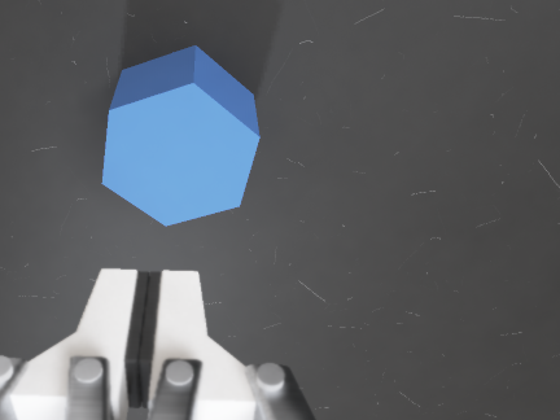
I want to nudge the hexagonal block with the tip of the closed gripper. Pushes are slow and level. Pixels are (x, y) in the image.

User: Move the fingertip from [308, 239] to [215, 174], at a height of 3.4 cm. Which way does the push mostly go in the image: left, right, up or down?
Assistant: left

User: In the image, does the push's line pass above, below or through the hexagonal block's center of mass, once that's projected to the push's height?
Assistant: Through it

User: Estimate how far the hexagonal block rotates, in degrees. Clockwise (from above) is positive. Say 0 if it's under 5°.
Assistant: 0
